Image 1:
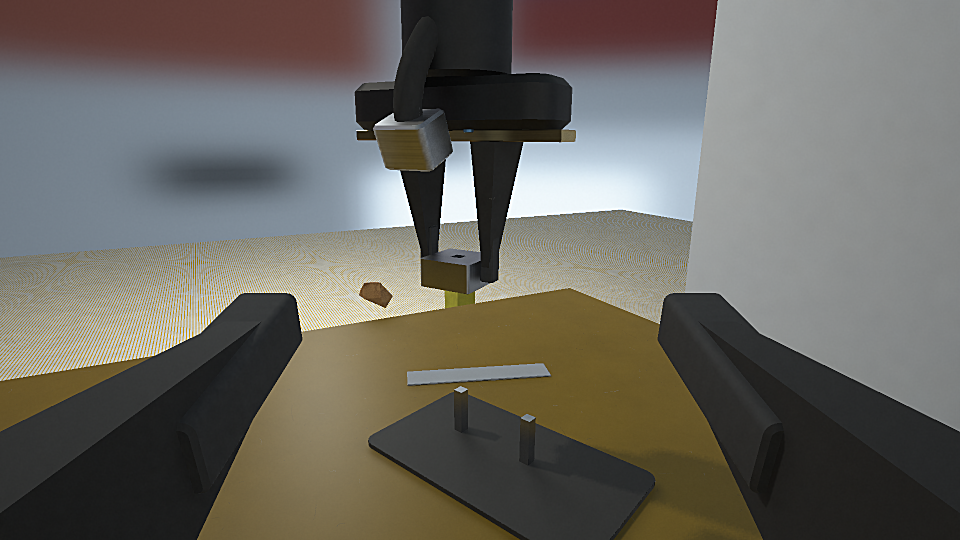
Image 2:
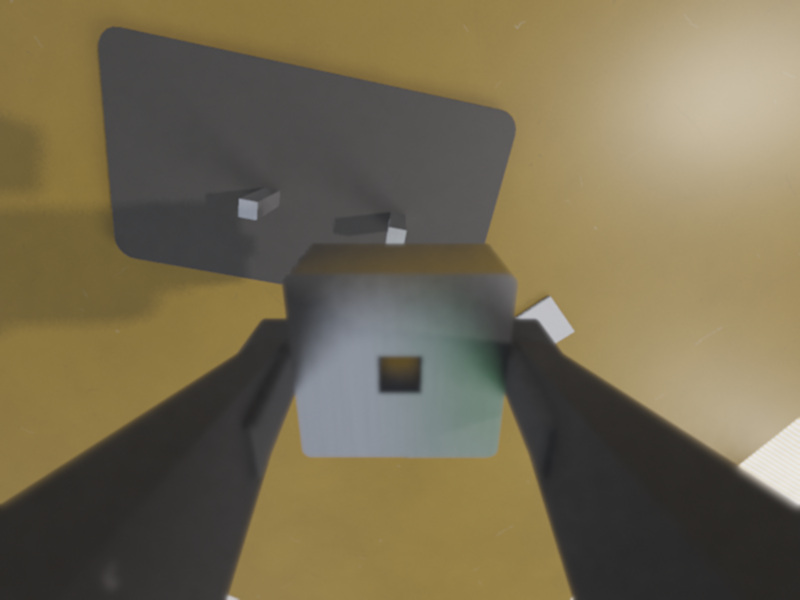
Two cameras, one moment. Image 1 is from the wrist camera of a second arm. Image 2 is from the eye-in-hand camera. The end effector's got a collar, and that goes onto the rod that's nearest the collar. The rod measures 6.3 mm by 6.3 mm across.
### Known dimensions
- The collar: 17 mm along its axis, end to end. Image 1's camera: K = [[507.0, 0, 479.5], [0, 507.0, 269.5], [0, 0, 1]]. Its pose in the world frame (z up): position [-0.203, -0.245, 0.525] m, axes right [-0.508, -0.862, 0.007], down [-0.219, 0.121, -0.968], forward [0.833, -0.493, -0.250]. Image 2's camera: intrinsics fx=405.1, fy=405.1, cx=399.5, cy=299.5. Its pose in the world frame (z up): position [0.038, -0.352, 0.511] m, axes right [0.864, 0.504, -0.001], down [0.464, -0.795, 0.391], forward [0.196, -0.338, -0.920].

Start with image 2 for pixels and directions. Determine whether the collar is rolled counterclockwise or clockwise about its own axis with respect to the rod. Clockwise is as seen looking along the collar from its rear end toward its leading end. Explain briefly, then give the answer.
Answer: Across its leading end, its midline runs from (314, 326) to (485, 326)
Matched to the rod, that would run from (314, 311) to (483, 340)
So it's rolled about 11° counterclockwise
So: Counterclockwise

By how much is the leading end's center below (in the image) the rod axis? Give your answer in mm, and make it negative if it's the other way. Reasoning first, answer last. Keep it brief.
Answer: Leading end at (400, 326), rod at (396, 237)
Gap along the axis ≈ 69.8 mm
Pushed straight on, it lands at (400, 237)
Its miss has a component of 0.3 px up in the image
Scale that way ≈ 2.78 px/mm
Offset = 0.3 / 2.78 = 0.1 mm
So: -0.1
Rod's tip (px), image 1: (461, 389)
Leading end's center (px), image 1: (458, 283)
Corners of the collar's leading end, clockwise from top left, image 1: (419, 286), (450, 273), (495, 280), (468, 294)
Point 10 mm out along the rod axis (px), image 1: (461, 375)
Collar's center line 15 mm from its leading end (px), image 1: (458, 259)
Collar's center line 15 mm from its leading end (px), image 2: (399, 368)
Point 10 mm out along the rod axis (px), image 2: (395, 245)
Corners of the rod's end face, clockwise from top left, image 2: (388, 227), (406, 230), (403, 247), (385, 244)
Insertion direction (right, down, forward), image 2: [0.00, -0.39, 0.92]
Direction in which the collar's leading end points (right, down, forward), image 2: [0.00, -0.39, 0.92]
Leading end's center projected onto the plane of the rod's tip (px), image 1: (459, 389)
